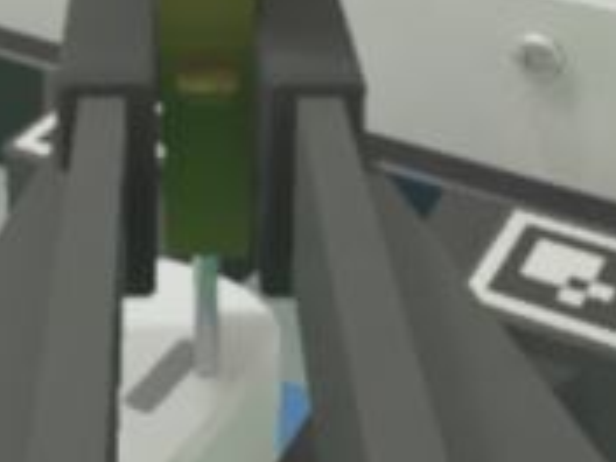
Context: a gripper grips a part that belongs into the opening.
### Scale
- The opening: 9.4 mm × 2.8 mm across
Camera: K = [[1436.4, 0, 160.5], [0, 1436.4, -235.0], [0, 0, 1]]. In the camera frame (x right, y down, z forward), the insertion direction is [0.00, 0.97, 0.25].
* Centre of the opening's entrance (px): [166, 374]
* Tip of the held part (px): [205, 342]
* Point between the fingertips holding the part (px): [201, 62]
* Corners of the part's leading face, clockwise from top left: [192, 309], [215, 309], [219, 377], [194, 377]
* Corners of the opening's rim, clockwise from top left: [182, 335], [212, 346], [149, 416], [118, 402]
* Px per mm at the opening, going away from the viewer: 8.6
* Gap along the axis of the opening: 0.3 mm
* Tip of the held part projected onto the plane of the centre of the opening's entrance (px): [205, 345]
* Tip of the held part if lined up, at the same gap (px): [166, 371]
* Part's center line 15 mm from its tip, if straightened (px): [206, 173]
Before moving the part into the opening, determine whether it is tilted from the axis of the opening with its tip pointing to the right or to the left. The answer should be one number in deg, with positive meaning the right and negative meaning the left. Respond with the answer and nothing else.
+1
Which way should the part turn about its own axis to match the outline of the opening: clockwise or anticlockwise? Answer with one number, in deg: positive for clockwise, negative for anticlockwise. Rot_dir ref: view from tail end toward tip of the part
+32
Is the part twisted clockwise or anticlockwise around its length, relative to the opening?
Anticlockwise
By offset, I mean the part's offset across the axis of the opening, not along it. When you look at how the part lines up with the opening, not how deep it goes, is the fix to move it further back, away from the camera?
No
